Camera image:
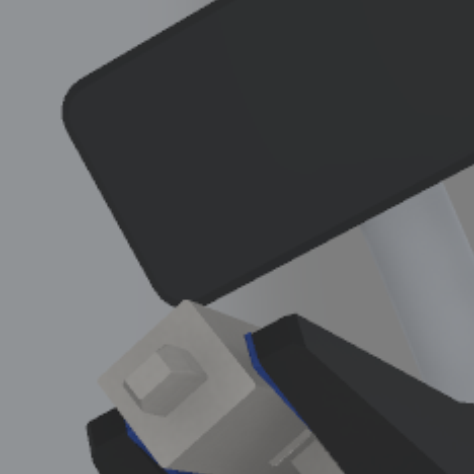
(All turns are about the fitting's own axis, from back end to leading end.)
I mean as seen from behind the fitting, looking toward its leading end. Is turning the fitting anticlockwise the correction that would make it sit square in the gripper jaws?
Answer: Yes
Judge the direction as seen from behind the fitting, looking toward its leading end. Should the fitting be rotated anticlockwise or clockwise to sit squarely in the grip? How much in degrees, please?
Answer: Anticlockwise, 14°
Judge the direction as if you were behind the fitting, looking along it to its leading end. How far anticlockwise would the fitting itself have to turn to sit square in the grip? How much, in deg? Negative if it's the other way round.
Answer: 14
